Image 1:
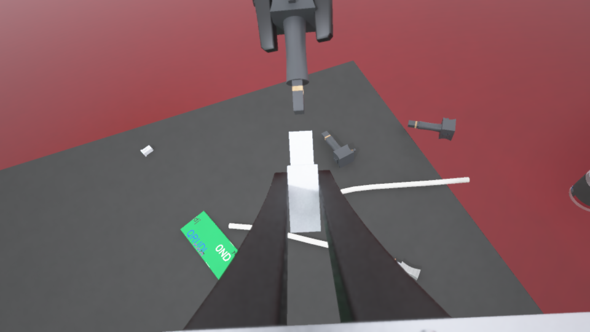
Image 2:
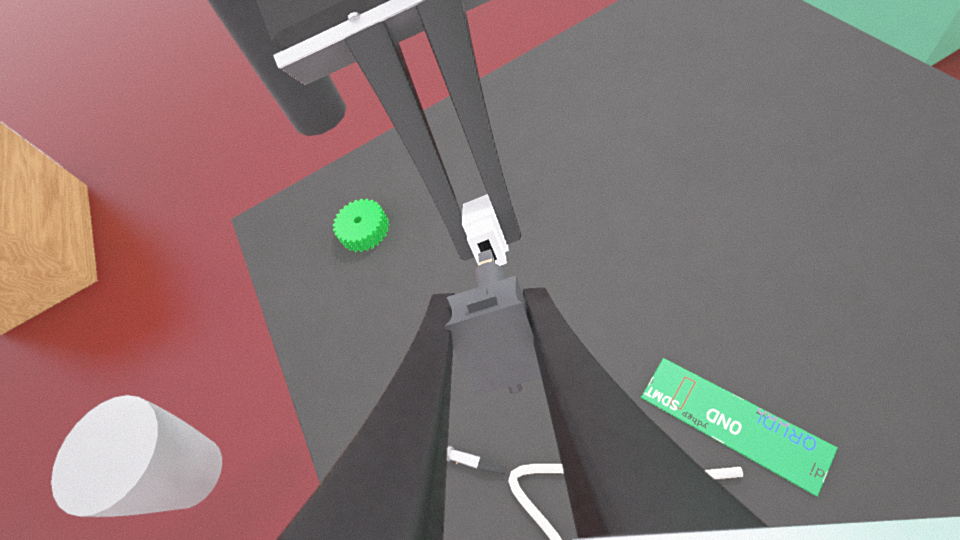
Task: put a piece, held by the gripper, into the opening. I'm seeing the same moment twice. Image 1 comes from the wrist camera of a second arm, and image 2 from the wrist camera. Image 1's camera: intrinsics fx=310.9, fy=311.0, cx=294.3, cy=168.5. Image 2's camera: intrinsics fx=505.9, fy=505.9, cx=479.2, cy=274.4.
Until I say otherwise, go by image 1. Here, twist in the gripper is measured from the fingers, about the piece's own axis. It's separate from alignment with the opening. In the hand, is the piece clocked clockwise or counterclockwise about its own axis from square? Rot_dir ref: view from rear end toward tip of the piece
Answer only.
counterclockwise

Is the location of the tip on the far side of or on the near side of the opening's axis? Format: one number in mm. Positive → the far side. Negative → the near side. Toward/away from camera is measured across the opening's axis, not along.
0.0

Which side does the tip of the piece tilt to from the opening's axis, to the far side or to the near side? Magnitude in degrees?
0°

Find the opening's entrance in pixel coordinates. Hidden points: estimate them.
(300, 133)

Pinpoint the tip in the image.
(299, 112)

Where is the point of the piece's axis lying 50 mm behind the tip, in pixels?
(293, 6)

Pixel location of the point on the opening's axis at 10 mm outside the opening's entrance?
(299, 112)

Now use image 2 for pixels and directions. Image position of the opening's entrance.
(487, 251)

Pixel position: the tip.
(488, 261)

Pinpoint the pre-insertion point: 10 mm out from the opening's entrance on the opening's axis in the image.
(488, 262)

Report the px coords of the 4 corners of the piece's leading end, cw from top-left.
(478, 253), (490, 249), (497, 270), (486, 273)

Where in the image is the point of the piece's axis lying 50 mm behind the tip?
(495, 335)

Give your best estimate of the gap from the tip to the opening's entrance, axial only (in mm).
9.8 mm

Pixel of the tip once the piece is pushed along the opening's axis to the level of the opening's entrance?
(487, 251)

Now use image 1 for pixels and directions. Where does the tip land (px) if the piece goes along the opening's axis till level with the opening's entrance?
(300, 133)
